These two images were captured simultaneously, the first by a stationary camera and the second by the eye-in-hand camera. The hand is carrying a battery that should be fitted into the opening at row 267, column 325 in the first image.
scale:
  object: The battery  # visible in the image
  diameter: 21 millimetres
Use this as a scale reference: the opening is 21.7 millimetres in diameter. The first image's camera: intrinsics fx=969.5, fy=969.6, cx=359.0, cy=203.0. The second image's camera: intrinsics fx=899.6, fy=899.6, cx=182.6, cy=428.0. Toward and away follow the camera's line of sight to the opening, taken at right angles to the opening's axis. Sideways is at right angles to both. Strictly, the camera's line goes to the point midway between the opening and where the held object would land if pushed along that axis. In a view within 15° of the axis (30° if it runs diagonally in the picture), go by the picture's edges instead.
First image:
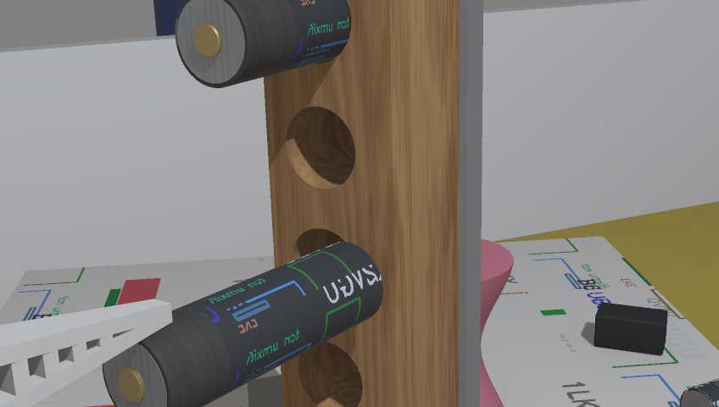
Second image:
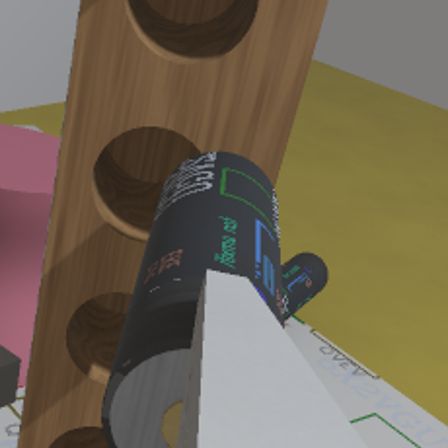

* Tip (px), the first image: (350, 281)
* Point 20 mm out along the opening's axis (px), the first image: (278, 293)
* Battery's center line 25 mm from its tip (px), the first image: (285, 312)
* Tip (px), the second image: (218, 210)
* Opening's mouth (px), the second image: (151, 187)
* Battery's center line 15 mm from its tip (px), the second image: (214, 241)
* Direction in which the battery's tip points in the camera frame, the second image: [0.07, -0.54, 0.84]
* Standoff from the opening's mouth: 6 mm
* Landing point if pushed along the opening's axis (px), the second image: (217, 198)
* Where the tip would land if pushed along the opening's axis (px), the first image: (363, 273)
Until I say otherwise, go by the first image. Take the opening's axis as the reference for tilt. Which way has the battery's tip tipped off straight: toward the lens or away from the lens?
Toward the lens, by 3°.
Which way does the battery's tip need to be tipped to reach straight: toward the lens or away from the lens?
Away from the lens, by 3°.
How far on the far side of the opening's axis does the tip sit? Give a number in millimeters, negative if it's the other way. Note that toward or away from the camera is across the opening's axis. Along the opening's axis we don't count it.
-10
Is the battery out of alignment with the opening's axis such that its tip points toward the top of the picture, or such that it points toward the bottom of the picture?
Down
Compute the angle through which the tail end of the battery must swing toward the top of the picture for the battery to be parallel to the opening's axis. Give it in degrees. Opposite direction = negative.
-4
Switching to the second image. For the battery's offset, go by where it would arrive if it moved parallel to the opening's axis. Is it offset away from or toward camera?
Away
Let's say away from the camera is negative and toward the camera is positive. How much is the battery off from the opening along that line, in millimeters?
-2 mm
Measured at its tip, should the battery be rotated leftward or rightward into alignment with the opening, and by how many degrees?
Leftward, 4°
